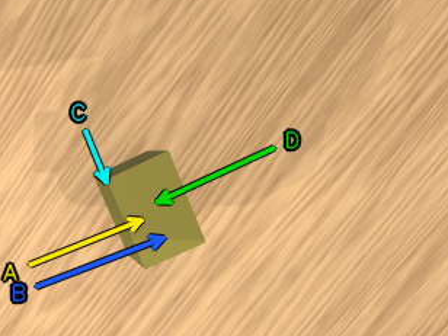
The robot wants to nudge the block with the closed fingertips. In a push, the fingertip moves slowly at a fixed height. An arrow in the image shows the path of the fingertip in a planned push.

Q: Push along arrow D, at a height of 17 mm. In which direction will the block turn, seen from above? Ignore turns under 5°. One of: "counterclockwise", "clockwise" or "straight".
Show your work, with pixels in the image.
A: The push goes from (273, 148) to (157, 201).
In the image, it goes mostly left.
The center of mass is at (146, 207).
The push's line passes through the center of mass.
Pushing left, through the center of mass, slides it with almost no turn.
Answer: straight
